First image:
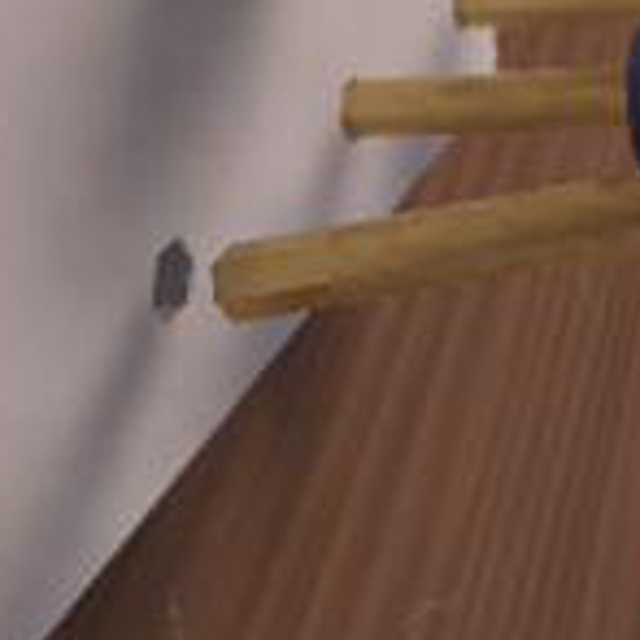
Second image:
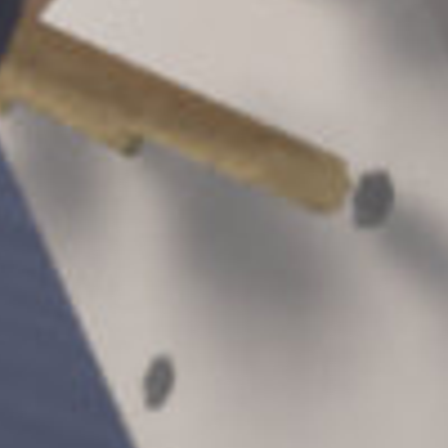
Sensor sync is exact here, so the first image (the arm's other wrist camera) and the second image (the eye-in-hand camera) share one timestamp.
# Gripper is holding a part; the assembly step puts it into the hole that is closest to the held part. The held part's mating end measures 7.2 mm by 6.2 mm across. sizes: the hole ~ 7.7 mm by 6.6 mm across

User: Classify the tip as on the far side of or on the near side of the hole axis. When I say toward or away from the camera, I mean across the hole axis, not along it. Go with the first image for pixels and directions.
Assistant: near side

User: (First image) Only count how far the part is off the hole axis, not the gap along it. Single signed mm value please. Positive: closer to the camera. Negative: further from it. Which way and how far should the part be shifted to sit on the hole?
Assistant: -1

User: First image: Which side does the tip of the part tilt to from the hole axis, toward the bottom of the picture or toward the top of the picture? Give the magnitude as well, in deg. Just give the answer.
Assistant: down, 7°

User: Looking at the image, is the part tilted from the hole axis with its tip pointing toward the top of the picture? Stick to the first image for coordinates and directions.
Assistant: no
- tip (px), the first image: [226, 284]
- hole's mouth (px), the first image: [174, 280]
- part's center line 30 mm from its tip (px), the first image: [566, 225]
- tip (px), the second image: [336, 189]
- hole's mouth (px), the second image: [371, 198]
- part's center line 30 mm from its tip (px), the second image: [96, 79]
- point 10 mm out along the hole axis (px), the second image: [297, 160]
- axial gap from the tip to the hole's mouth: 5 mm
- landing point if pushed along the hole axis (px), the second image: [373, 208]
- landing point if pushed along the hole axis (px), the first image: [166, 287]

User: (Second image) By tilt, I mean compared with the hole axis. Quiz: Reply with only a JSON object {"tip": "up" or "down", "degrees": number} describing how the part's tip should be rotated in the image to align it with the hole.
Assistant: {"tip": "down", "degrees": 3}

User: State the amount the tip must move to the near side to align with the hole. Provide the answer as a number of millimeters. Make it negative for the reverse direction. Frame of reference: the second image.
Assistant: -1
